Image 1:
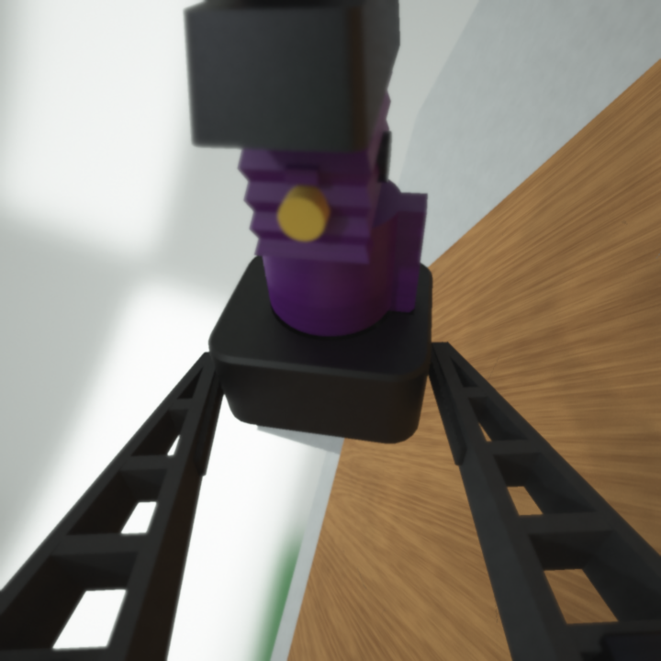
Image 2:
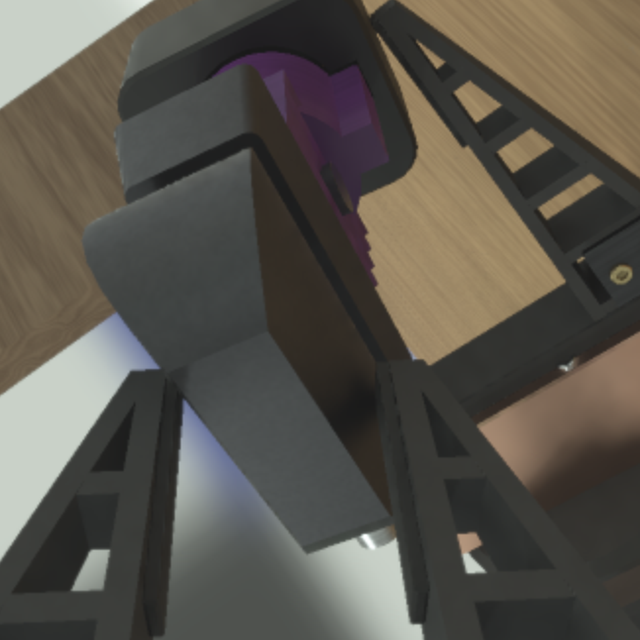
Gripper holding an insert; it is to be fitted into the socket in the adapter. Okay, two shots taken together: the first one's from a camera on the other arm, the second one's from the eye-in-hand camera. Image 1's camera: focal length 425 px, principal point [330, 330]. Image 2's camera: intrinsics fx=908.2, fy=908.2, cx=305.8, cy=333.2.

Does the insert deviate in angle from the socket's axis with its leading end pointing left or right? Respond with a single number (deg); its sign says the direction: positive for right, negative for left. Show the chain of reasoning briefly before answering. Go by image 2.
Leading end at [271, 124]
50 mm back along its center line: [278, 277]
If it were straight, that would be at [277, 278]
The difference has a component of 1.2 px right
At about 6.9 px/mm, that's 1.2 / 6.9 = 0.2 mm
Its rear end leans asin(0.2 / 50) = 0° that way
Answer: 0
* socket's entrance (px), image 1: [332, 296]
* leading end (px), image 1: [332, 295]
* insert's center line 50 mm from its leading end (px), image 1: [320, 44]
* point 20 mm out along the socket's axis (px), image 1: [328, 221]
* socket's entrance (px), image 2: [271, 122]
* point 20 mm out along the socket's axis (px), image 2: [273, 174]
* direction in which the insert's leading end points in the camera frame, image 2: [-0.05, -0.62, 0.78]
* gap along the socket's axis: 0.6 mm
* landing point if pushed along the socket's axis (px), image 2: [271, 123]
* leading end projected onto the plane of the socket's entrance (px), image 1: [332, 296]
